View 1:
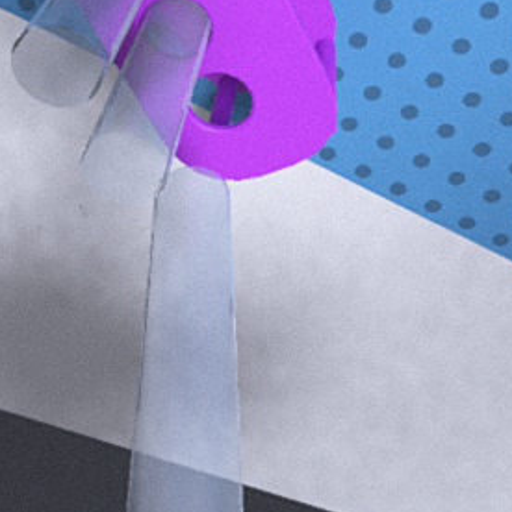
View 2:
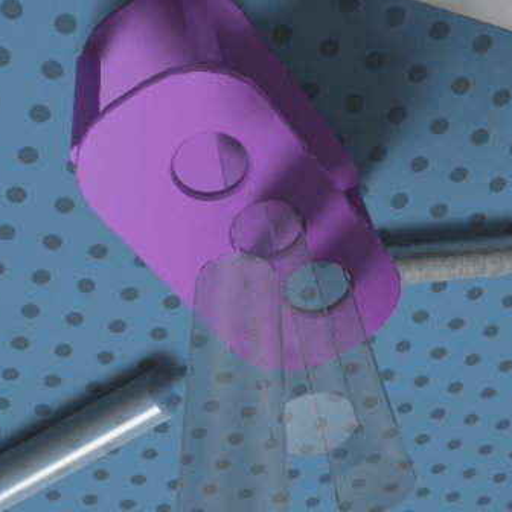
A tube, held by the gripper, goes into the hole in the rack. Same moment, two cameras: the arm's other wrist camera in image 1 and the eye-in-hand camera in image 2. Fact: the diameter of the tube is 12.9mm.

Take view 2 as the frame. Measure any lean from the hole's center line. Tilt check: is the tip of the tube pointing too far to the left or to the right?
right
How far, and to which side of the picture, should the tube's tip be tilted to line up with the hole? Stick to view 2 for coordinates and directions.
7° to the left
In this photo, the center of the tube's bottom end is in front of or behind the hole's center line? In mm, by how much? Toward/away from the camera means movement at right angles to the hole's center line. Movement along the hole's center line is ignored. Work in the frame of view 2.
behind, 0.9 mm
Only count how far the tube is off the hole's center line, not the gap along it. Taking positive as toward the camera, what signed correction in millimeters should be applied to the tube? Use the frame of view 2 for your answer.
+0.9 mm
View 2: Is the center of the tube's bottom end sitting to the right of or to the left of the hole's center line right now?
right
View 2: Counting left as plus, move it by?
0.9 mm
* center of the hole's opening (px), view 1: (219, 103)
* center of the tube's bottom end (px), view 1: (192, 193)
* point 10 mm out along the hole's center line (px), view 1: (213, 130)
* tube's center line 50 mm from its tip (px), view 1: (185, 465)
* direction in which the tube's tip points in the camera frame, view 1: [0.00, -0.52, 0.85]
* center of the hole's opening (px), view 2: (211, 167)
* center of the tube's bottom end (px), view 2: (237, 282)
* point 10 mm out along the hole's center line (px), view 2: (217, 199)
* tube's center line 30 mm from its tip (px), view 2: (234, 442)
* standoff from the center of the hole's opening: 30.9 mm
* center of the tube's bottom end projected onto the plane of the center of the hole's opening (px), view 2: (217, 170)
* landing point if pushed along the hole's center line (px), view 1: (214, 99)
